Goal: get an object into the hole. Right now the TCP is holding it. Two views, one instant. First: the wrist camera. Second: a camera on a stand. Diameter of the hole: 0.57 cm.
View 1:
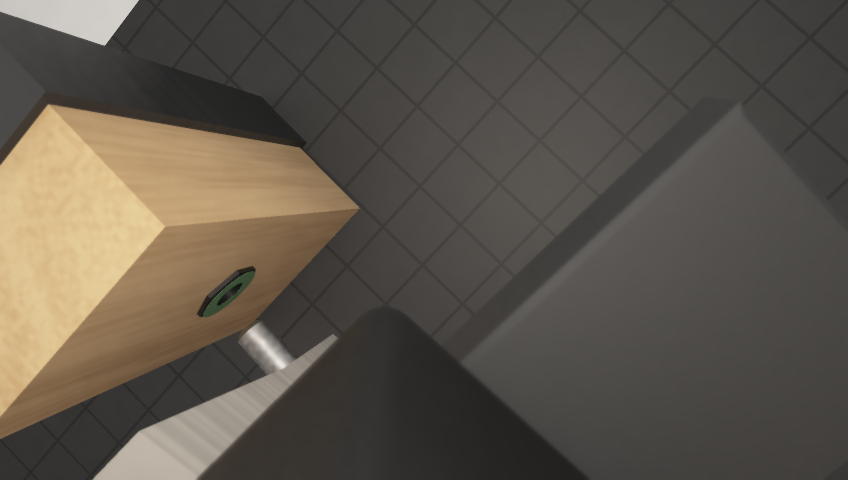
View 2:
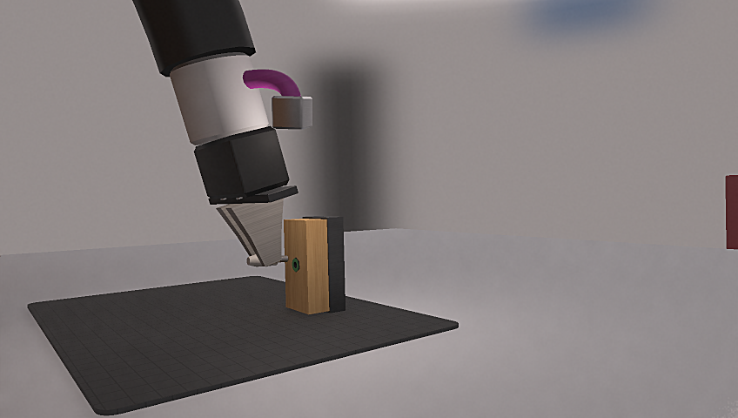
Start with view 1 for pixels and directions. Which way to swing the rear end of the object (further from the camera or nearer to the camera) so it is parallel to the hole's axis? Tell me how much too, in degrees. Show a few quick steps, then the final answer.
If it were straight, the object would be seen about 80° from end-on
It's seen about 79° from end-on
Its rear end leans 80 - 79 = 1° nearer to the camera, so its tip points further from the camera
So: 1° further
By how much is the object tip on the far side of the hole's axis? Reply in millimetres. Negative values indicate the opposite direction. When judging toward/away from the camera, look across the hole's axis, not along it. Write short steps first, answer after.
View 1: tip at (248, 328), hole at (229, 294)
View 2: tip at (287, 258), hole at (295, 264)
Let g be the gap along the axis, d the offset away from view 1's camera, and s the offset to the right in view 1
s ≈ -1.6 mm
In view 1 it looks 6.2 mm out along the axis: 0.98 g + 0.22 d = 6.2
In view 2 it looks -6.0 mm across the axis (down is positive): 0.82 d + 0.57 s = -6.0
Solving: g = 7.7 mm, d = -6.2 mm
So: -6.2
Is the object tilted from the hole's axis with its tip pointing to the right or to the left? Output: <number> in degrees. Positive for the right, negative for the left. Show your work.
Tip at (248, 328)
10 mm back along its center line: (288, 372)
If it were straight, that would be at (289, 371)
The difference has a component of 1.7 px to the left
At about 6.34 px/mm, that's 1.7 / 6.34 = 0.3 mm
Its rear end leans asin(0.3 / 10) = 2° that way, so its tip points to the right
So: 2
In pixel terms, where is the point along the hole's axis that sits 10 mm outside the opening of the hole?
(268, 334)
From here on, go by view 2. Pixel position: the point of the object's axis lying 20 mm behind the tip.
(265, 260)
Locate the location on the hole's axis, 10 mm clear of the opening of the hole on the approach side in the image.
(284, 266)
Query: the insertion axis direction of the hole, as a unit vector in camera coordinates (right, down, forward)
[0.80, -0.03, 0.59]
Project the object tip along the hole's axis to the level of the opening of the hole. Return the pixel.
(295, 257)
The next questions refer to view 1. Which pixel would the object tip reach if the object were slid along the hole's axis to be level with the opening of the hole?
(216, 294)
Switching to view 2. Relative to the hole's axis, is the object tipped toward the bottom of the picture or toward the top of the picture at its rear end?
Up
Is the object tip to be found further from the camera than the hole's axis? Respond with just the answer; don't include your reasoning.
No
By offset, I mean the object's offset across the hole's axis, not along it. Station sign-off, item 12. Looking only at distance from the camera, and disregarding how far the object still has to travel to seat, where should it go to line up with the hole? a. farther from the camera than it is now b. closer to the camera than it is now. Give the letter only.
a
